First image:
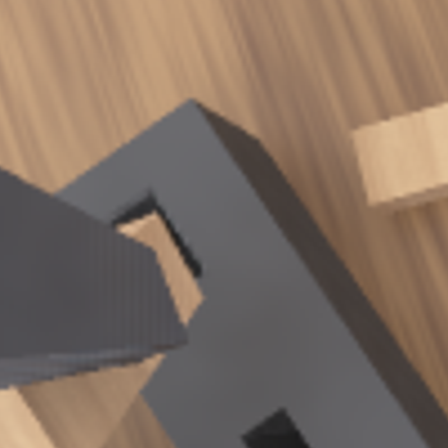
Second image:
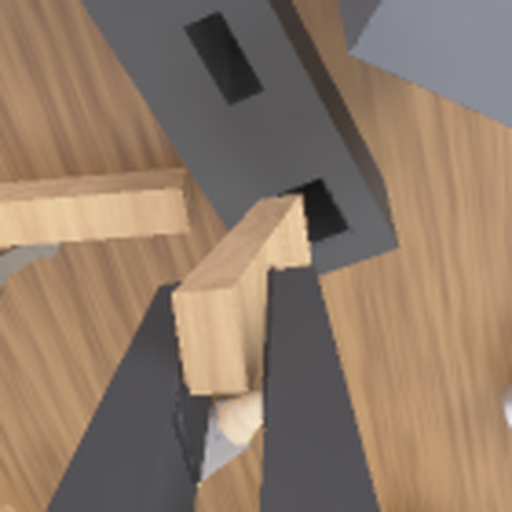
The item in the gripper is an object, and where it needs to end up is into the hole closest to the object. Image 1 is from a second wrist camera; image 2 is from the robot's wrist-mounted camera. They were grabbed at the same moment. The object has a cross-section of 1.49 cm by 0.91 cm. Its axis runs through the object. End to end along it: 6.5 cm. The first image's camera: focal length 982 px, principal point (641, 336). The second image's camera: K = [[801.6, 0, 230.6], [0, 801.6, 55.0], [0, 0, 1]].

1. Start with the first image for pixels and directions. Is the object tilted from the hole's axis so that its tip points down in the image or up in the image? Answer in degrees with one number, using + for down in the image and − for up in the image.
-18
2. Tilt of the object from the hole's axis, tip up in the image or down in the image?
up
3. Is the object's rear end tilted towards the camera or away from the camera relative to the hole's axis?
towards
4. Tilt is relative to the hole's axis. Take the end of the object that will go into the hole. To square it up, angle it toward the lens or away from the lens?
Toward the lens
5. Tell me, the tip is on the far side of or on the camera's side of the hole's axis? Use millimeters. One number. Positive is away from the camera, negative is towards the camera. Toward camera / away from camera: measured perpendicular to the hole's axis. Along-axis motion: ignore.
-9
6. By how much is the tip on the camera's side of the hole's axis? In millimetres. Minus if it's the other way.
9
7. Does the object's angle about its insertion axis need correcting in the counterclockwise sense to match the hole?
Yes.
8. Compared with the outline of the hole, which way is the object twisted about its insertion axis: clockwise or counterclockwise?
It's twisted clockwise.
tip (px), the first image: (152, 266)
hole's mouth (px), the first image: (148, 251)
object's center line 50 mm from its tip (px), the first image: (43, 383)
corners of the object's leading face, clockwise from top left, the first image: (100, 234), (157, 213), (203, 297), (148, 318)
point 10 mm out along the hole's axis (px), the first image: (114, 241)
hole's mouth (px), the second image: (313, 214)
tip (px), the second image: (285, 230)
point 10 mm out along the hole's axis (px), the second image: (316, 242)
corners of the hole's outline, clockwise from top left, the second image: (277, 197), (320, 180), (349, 232), (307, 247)
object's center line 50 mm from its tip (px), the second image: (233, 307)
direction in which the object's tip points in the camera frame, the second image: [0.23, -0.04, 0.97]
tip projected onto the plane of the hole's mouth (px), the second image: (284, 195)
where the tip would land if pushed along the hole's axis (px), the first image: (192, 276)
